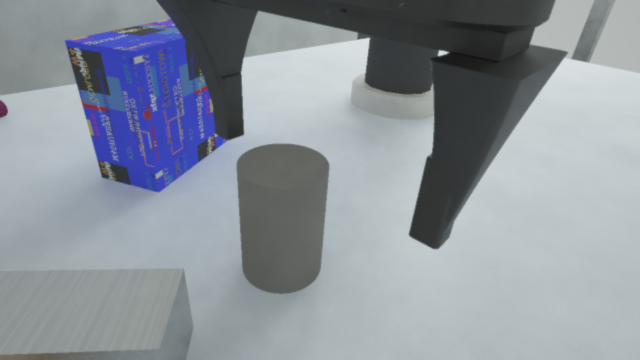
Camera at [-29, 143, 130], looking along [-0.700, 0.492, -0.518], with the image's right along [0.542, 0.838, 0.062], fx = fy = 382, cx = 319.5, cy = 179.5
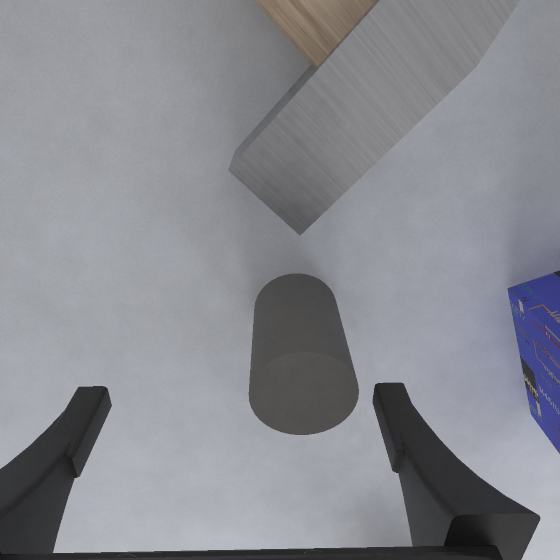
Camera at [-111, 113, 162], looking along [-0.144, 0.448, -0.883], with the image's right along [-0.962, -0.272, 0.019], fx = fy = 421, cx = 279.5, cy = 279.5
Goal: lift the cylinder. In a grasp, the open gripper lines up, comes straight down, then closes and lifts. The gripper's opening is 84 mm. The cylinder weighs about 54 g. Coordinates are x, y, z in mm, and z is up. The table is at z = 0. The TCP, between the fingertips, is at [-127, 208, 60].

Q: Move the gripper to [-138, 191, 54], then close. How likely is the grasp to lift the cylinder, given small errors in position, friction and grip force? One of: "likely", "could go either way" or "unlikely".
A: unlikely
